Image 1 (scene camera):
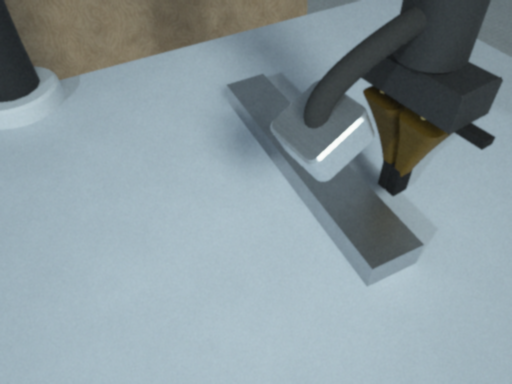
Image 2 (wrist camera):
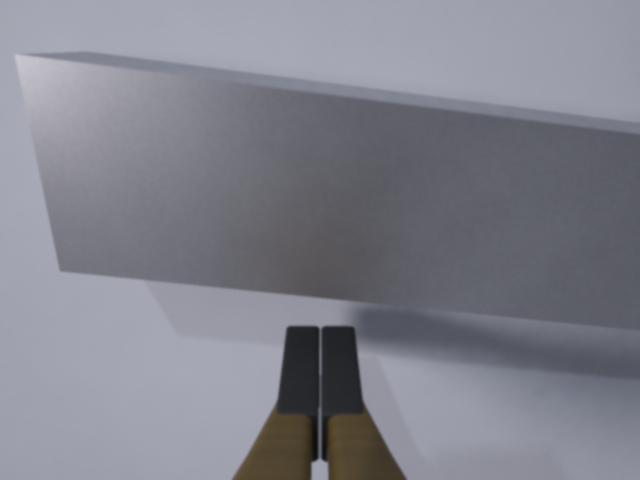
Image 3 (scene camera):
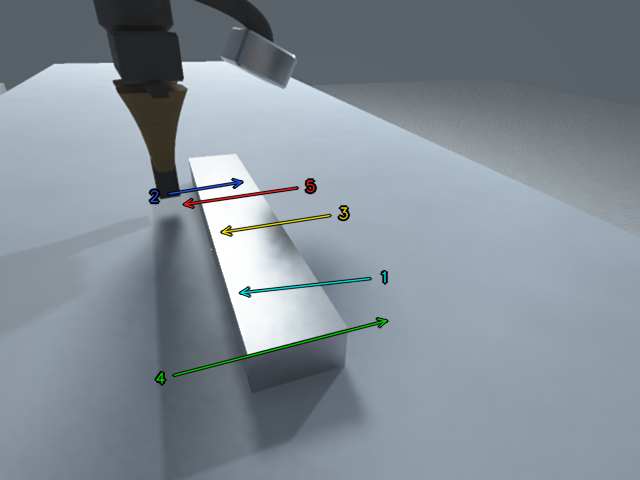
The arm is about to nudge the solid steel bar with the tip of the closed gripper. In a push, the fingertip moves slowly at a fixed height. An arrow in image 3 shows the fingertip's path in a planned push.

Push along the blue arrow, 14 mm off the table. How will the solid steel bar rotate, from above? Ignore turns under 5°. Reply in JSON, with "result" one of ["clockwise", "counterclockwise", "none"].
{"result": "clockwise"}
